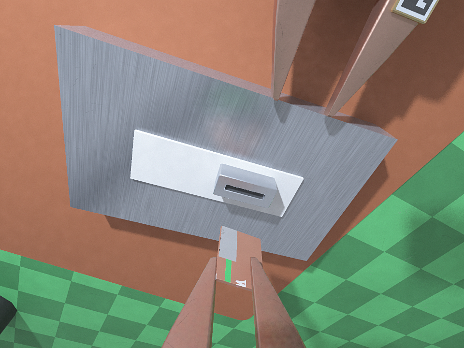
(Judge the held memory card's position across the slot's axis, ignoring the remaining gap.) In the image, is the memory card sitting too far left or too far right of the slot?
Left
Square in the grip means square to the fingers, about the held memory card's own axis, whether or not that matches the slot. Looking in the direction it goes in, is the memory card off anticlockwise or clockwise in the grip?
clockwise
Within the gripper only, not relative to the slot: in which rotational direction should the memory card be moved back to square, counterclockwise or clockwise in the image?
Counterclockwise
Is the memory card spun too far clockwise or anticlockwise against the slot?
clockwise
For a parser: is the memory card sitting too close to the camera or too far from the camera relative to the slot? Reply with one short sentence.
It is too far from the camera.
